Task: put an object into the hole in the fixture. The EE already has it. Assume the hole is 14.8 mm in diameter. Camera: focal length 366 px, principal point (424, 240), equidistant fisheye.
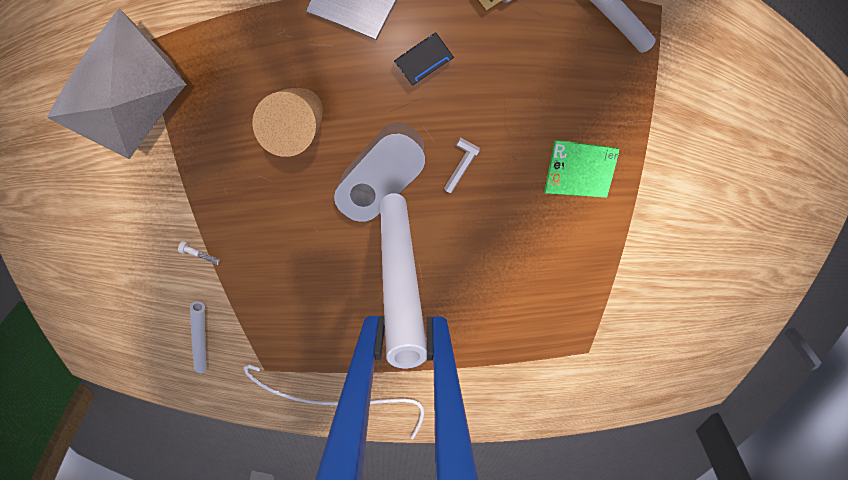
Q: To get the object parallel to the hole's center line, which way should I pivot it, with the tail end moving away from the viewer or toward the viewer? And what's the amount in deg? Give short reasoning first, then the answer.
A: If it were straight, the object would be seen about 27° from end-on
It's seen about 31° from end-on
Its tail end leans 31 - 27 = 4° away from the viewer, so its leading end points toward the viewer
=> 4° toward
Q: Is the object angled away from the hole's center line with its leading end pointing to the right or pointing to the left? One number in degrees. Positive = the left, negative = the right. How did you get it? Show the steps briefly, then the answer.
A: Leading end at (393, 204)
50 mm back along its center line: (398, 263)
If it were straight, that would be at (388, 257)
The difference has a component of 10.8 px to the right
At about 2.3 px/mm, that's 10.8 / 2.3 = 4.7 mm
Its tail end leans asin(4.7 / 50) = 5° that way, so its leading end points to the left
=> 5
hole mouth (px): (362, 195)
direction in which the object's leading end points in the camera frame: [-0.11, -0.60, 0.80]
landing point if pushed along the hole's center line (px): (394, 197)
